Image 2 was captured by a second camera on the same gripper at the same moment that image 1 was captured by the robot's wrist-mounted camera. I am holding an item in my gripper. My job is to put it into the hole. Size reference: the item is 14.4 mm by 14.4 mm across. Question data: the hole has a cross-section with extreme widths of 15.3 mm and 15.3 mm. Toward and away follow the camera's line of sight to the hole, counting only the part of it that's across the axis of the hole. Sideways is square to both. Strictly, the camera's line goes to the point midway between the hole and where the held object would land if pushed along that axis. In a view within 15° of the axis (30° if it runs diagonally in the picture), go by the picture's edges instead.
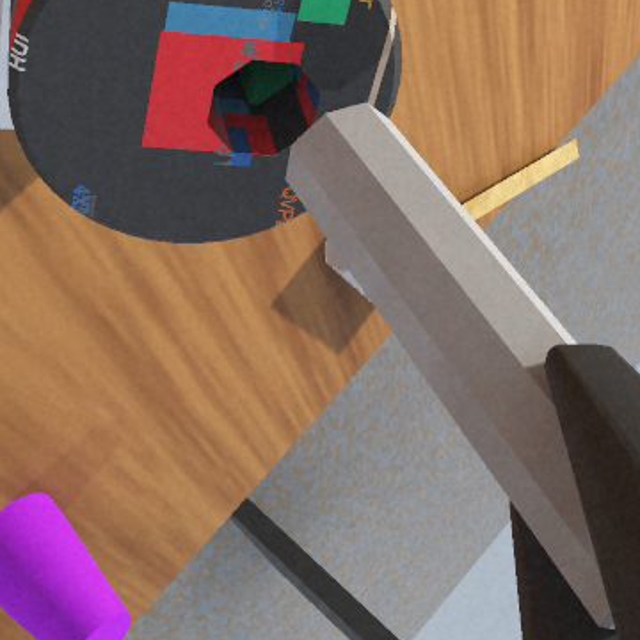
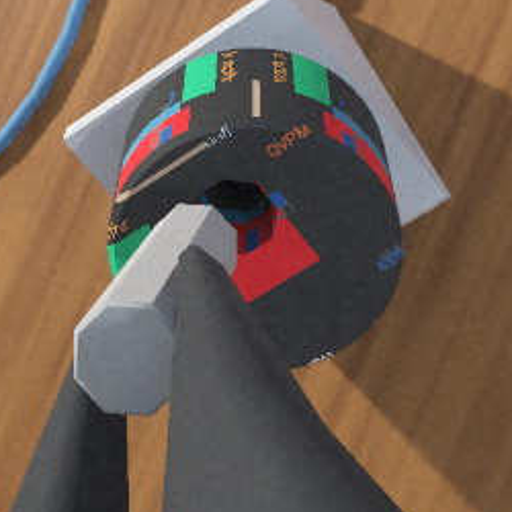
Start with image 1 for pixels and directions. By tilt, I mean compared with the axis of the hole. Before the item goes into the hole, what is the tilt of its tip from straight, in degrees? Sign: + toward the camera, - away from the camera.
+16°
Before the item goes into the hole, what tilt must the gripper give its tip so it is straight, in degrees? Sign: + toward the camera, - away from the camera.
-16°
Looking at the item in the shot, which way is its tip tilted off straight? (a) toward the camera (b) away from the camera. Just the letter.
a
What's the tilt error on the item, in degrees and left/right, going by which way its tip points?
13° left
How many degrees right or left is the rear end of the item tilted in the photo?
13° right.
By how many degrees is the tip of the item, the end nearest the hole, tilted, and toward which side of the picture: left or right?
13° to the left
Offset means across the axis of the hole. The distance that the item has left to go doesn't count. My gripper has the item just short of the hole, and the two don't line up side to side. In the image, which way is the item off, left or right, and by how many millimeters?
Right, 7.3 mm
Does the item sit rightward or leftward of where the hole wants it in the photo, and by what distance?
Rightward, 7.3 mm
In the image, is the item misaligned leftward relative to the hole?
No
